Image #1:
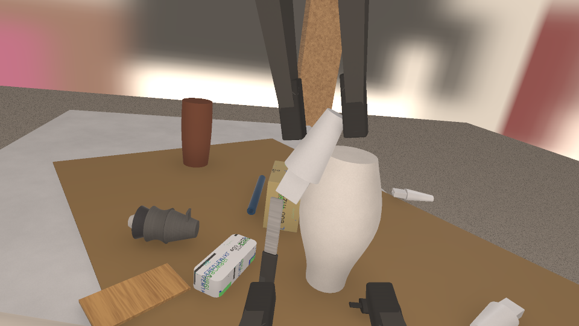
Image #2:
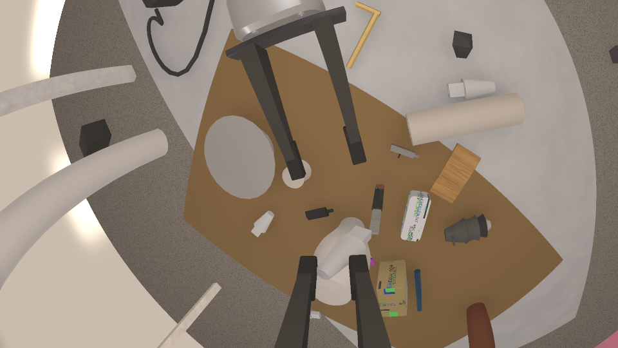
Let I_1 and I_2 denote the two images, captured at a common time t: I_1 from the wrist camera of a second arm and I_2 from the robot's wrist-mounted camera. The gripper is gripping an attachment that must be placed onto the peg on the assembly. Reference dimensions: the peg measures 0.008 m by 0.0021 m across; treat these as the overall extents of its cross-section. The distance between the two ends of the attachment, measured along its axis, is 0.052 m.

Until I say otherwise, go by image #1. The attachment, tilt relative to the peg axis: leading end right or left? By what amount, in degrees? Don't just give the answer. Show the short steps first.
Leading end at x=287, y=195
50 mm back along its center line: x=335, y=116
If it were straight, that would be at x=300, y=103
The difference has a component of 35.8 px right
At about 2.07 px/mm, that's 35.8 / 2.07 = 17.3 mm
Its rear end leans asin(17.3 / 50) = 20° that way, so its leading end points left
So: Left, 20 degrees
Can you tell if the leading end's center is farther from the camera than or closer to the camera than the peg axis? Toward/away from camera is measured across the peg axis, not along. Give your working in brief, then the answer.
Image #1: leading end at x=287, y=195, peg at x=277, y=198
Image #2: leading end at x=363, y=231, peg at x=373, y=233
Let g be the gap along the axis, d the offset away from image #1's camera, and s the offset to the right in image #1
s ≈ 5.5 mm
In image #1 it looks 2.4 mm out along the axis: 0.89 g + 0.45 d - 0.01 s = 2.4
In image #2 it looks -0.5 mm out along the axis: 0.59 g + 0.76 d + 0.26 s = -0.5
Solving: g = 6.7 mm, d = -7.7 mm
So: Closer
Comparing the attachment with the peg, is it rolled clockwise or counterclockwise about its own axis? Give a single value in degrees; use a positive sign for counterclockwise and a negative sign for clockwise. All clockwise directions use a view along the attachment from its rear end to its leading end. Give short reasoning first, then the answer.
Across its leading end, its midline runs from x=277, y=188 to x=298, y=202
Matched to the peg, that would run from x=277, y=188 to x=298, y=202
So it's rolled about 0°
So: 0
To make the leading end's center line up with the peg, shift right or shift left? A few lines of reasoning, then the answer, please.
Leading end at x=287, y=195, peg at x=277, y=198
Gap along the axis ≈ 6.5 mm
Pushed straight on, it lands at x=286, y=205
Its miss has a component of 9.9 px right
Scale that way ≈ 1.78 px/mm
Offset = 9.9 / 1.78 = 5.6 mm
So: Left
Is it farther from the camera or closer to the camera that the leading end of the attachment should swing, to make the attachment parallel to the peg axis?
Closer
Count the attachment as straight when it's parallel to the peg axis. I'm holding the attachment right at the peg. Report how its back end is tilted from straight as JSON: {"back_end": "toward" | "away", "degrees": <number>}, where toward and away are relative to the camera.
{"back_end": "toward", "degrees": 5}
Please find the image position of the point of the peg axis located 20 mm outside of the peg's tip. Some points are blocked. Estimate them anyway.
x=281, y=165
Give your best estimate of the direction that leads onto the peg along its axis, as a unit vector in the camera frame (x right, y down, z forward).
[-0.12, 0.93, 0.35]
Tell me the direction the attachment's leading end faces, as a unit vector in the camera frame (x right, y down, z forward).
[-0.45, 0.79, 0.40]
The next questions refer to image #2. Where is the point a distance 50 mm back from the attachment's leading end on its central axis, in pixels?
x=323, y=273
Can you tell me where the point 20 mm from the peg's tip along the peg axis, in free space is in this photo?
x=370, y=250
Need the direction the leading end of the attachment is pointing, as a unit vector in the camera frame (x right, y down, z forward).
[0.64, -0.33, 0.70]
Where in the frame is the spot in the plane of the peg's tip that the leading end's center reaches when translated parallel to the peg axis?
x=364, y=226
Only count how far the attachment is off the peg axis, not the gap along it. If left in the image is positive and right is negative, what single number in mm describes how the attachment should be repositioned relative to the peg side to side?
-7.9 mm
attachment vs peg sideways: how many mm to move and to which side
7.9 mm, right
